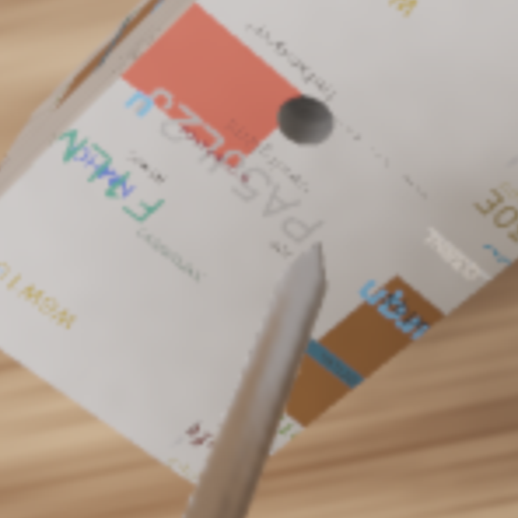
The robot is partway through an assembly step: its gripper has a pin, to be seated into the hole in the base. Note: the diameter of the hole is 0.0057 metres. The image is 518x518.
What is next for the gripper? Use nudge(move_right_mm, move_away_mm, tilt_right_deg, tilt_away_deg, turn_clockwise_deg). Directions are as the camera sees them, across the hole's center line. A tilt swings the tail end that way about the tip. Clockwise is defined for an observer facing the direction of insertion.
nudge(-4.3, 2.5, 3, -1, 0)

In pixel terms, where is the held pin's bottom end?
(318, 244)

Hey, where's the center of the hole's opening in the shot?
(305, 120)

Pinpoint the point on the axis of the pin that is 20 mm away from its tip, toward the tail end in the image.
(261, 393)

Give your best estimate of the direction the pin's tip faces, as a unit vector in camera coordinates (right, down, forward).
[0.08, -0.53, 0.84]

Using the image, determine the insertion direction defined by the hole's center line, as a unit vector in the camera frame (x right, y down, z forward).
[0.02, -0.53, 0.85]

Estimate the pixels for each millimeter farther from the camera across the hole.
8.8

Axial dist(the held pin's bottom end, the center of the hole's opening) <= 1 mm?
no

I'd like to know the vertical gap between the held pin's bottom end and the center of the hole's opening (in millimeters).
23.5

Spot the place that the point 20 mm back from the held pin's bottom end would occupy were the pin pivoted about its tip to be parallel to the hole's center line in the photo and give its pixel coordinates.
(277, 393)

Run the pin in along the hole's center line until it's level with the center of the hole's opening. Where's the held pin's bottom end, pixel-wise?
(354, 112)

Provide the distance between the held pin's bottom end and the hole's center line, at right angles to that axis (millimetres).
5.0
